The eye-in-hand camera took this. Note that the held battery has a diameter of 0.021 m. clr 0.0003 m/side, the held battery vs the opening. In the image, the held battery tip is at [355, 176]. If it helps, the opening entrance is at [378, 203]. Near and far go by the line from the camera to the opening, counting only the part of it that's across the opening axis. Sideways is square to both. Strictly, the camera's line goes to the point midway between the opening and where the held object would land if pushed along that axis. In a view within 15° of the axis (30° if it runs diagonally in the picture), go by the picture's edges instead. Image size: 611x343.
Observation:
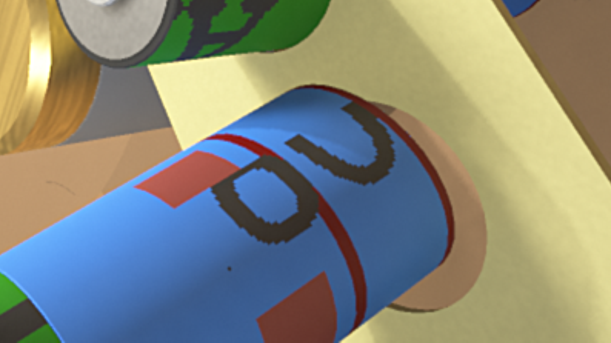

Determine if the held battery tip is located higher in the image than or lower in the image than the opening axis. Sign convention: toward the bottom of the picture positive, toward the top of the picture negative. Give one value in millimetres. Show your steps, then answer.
Tip at [355, 176], opening at [378, 203]
Gap along the axis ≈ 3.1 mm
Pushed straight in, it lands at [374, 171]
Its miss has a component of 32.3 px toward the top of the picture
Scale that way ≈ 10.43 px/mm
Offset = 32.3 / 10.43 = 3.1 mm
So: -3.1
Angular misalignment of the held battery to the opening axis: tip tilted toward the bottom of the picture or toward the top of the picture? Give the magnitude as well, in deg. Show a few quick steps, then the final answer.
Tip at [355, 176]
30 mm back along its center line: [136, 320]
If it were straight, that would be at [134, 228]
The difference has a component of 91.4 px toward the bottom of the picture
At about 12.35 px/mm, that's 91.4 / 12.35 = 7.4 mm
Its tail end leans asin(7.4 / 30) = 14° that way, so its tip points toward the top of the picture
So: 14° up
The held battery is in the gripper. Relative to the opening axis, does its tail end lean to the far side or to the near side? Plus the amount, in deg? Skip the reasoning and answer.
11° to the far side
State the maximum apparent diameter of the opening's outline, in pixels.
233
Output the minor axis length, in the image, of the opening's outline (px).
169
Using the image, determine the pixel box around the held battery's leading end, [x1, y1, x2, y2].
[272, 82, 456, 273]
